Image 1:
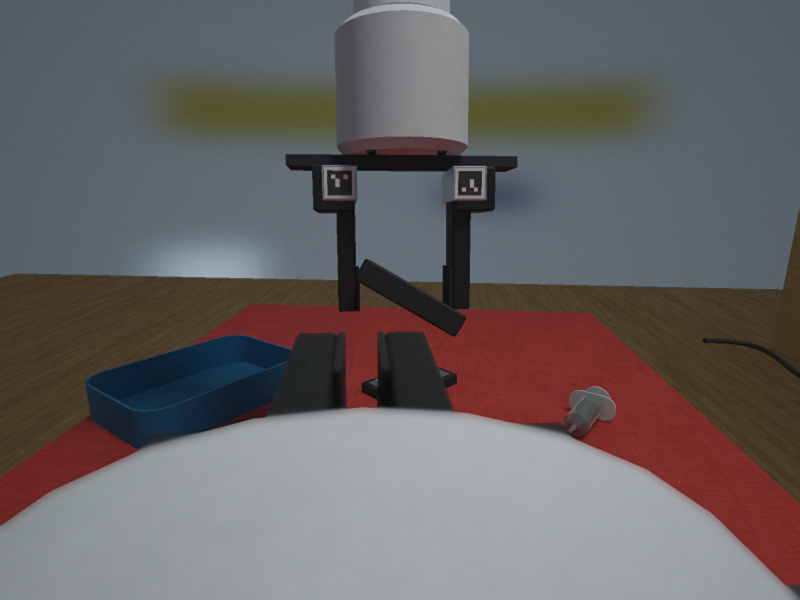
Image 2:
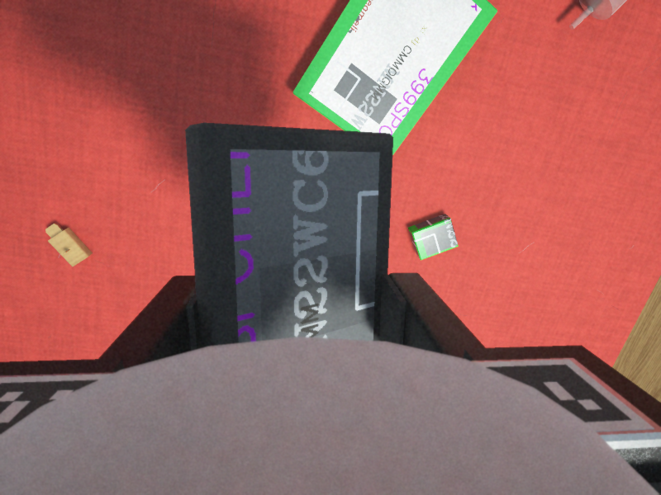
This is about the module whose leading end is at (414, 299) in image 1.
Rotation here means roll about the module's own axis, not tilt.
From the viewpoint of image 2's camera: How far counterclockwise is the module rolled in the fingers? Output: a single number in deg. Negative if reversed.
31
